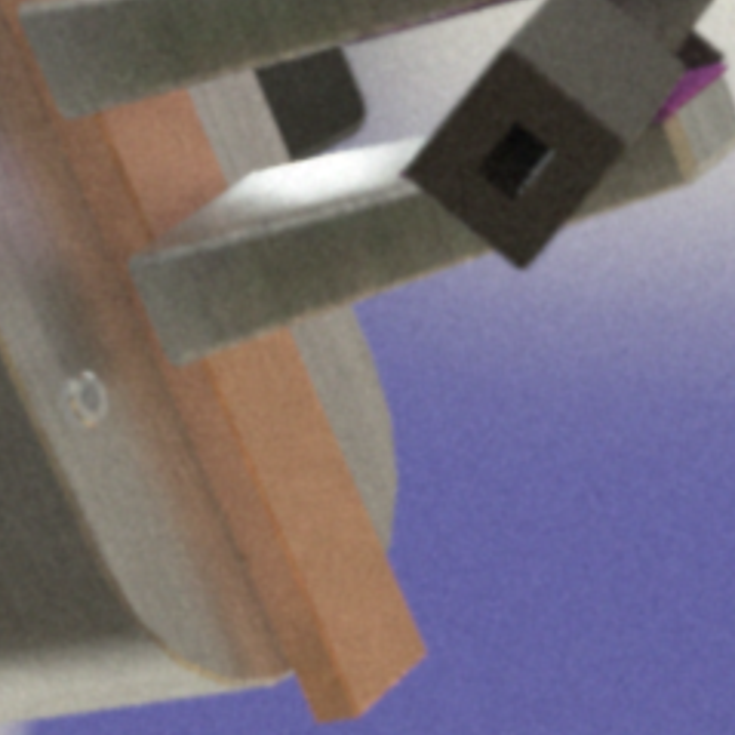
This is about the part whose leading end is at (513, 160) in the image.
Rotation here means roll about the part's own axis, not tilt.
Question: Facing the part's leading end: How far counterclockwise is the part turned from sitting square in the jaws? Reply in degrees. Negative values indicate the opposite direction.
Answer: 31

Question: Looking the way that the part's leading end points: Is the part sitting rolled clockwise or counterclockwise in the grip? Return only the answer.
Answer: clockwise
